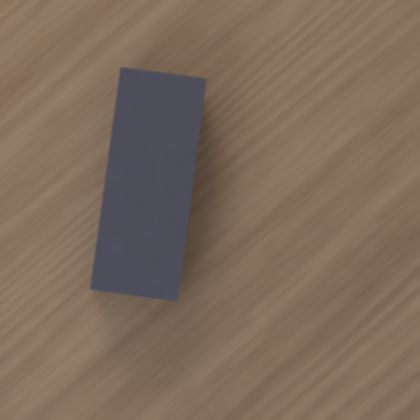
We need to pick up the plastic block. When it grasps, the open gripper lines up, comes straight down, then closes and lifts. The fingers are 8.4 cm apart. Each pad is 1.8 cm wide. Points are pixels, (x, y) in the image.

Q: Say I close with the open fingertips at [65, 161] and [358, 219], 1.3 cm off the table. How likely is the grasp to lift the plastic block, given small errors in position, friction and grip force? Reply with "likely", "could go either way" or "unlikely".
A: could go either way
